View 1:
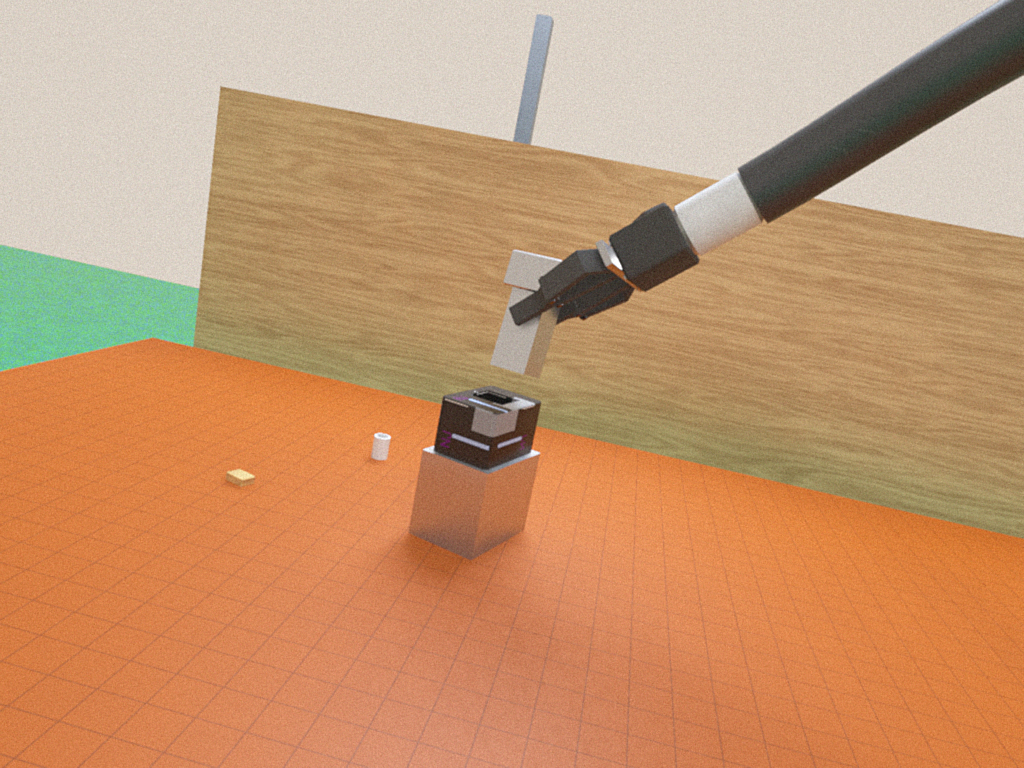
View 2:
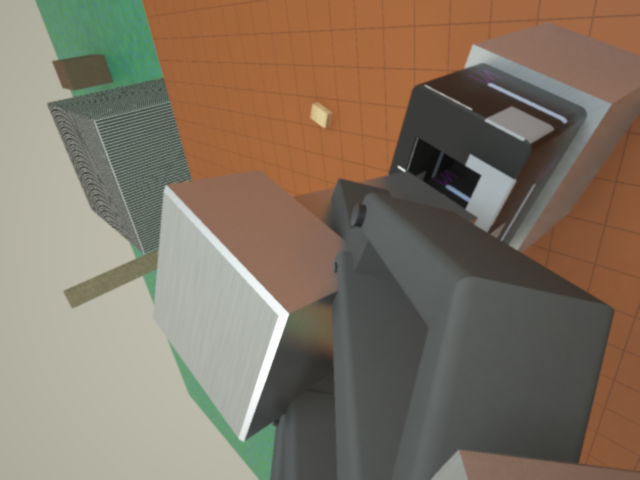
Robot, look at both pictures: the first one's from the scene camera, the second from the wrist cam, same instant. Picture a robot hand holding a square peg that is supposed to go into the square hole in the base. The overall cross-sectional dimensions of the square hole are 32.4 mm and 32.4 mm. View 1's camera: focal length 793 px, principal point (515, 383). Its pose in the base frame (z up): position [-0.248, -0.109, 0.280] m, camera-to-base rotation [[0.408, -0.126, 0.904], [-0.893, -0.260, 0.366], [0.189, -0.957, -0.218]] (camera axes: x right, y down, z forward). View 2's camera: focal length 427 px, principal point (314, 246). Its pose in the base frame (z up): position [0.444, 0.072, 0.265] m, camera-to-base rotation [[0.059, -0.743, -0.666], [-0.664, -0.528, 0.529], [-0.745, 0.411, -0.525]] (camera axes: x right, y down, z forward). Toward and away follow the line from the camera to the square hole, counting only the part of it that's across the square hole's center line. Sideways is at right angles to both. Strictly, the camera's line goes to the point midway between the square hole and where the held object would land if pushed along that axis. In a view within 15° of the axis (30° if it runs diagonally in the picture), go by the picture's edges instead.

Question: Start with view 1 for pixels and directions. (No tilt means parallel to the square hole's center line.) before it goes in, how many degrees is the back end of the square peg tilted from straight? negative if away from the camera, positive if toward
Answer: -11°
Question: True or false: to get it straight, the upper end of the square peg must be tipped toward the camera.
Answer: True
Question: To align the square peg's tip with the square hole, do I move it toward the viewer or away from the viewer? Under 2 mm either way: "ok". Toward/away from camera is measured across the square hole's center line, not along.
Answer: away
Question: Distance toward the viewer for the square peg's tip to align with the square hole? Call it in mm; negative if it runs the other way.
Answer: -6.0
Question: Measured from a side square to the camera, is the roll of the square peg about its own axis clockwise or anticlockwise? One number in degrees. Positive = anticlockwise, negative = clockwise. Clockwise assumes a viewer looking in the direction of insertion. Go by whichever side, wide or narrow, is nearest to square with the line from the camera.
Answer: -26
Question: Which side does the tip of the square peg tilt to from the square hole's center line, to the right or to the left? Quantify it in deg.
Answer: left, 6°
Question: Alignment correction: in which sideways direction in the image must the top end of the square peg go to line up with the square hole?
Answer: Left
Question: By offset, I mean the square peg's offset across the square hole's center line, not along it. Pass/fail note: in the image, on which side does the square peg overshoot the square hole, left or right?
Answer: Right
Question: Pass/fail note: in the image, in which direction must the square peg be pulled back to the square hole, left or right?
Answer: Left
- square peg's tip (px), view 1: (514, 371)
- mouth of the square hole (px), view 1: (494, 397)
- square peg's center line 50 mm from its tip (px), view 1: (532, 313)
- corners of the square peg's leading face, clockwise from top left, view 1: (489, 364), (506, 369), (539, 378), (523, 374)
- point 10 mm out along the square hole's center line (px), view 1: (497, 386)
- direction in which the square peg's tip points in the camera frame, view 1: [-0.29, 0.96, 0.02]
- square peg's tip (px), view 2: (422, 228)
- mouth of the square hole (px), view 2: (434, 187)
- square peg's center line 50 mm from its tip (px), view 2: (332, 264)
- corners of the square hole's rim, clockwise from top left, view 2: (416, 136), (481, 175), (452, 236), (397, 196)
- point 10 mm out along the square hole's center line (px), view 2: (420, 195)
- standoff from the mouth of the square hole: 26.3 mm
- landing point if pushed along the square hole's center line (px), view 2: (461, 203)
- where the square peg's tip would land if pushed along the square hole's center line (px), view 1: (508, 401)
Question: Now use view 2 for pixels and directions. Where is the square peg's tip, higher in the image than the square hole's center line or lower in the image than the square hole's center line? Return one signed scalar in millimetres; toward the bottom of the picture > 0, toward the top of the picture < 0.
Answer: 11.6
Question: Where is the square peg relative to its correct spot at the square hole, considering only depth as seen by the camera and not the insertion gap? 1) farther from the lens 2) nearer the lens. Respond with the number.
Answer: 2
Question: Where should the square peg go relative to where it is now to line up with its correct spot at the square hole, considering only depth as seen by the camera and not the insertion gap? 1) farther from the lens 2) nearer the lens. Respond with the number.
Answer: 1
